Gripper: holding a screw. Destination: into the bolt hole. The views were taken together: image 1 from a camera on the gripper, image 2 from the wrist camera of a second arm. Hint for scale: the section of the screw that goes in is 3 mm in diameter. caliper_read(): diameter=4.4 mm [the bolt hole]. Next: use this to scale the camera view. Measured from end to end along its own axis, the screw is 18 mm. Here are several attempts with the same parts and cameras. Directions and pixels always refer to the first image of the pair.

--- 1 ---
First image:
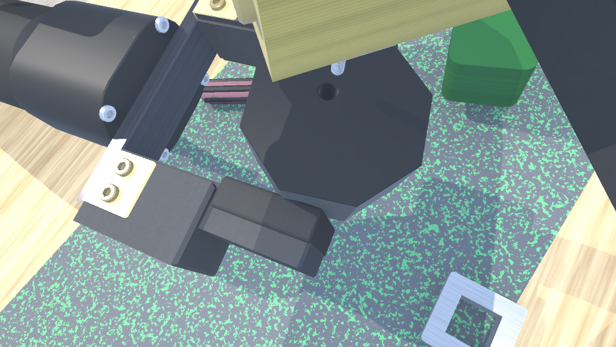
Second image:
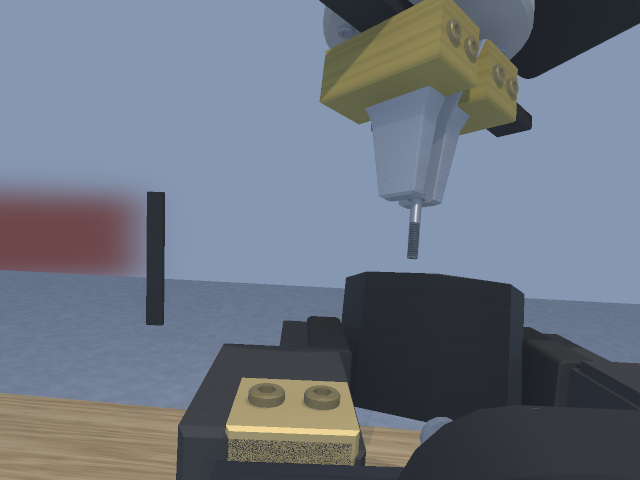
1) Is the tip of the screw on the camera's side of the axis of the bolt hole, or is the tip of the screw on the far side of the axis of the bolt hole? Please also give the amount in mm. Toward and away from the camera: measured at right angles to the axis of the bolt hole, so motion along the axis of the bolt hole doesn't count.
far side, 3 mm
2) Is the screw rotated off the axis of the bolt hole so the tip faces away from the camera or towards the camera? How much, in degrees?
0°
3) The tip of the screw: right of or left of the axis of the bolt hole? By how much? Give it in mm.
right, 2 mm
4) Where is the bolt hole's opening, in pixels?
(327, 91)
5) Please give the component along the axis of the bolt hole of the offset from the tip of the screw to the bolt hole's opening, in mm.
6 mm

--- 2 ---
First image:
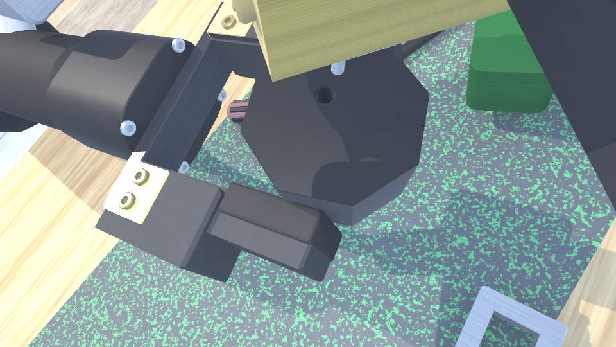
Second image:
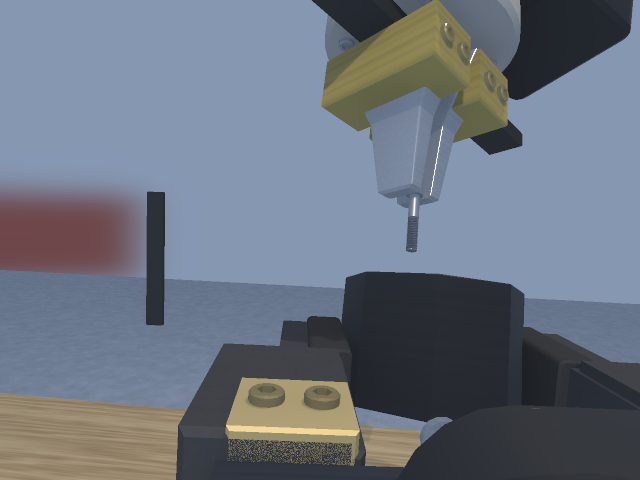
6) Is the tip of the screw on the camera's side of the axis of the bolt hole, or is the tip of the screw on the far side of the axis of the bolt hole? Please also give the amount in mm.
far side, 2 mm
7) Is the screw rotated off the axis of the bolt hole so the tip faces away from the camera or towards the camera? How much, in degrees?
away, 4°
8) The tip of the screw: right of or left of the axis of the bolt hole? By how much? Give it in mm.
right, 4 mm
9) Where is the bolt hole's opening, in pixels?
(324, 94)
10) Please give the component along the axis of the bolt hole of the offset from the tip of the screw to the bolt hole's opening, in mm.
8 mm
